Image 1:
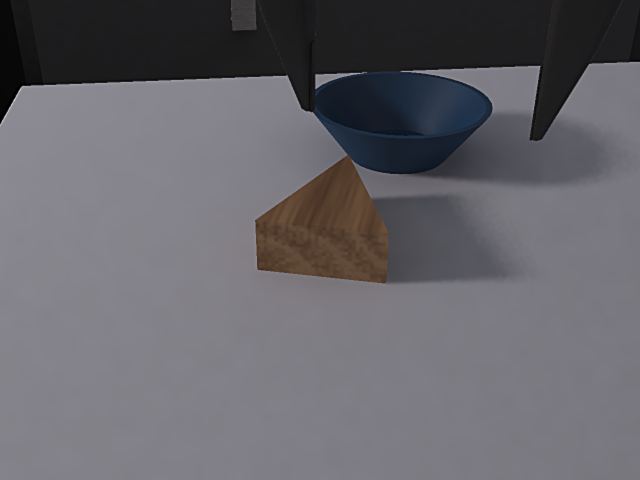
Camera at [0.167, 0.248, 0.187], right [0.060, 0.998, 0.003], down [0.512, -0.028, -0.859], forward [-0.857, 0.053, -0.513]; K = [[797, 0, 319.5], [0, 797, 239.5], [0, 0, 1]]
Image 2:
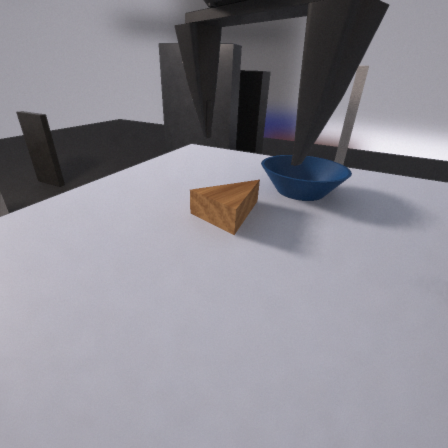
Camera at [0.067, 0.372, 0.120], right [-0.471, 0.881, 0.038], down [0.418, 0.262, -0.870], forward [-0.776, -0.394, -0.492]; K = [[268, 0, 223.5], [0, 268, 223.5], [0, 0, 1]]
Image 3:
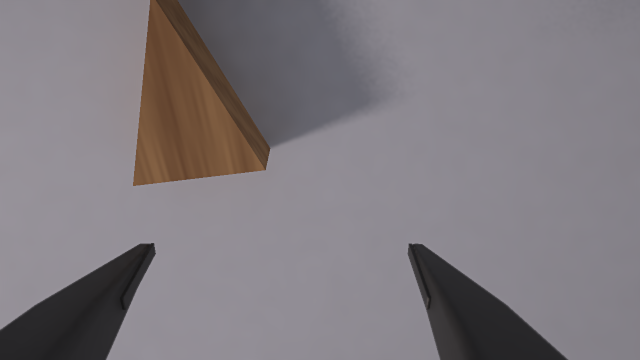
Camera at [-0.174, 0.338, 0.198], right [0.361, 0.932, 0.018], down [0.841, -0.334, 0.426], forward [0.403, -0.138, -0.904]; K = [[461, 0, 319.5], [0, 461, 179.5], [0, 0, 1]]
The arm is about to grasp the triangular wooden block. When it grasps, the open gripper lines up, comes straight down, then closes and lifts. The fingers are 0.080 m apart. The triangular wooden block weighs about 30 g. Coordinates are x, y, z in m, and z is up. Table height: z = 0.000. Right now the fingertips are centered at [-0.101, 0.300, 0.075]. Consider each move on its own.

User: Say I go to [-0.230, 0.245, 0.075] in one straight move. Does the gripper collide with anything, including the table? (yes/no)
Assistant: no

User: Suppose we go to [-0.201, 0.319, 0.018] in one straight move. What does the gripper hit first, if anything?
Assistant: The bowl

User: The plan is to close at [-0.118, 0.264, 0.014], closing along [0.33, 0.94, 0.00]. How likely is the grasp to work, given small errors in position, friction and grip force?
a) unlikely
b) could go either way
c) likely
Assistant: c
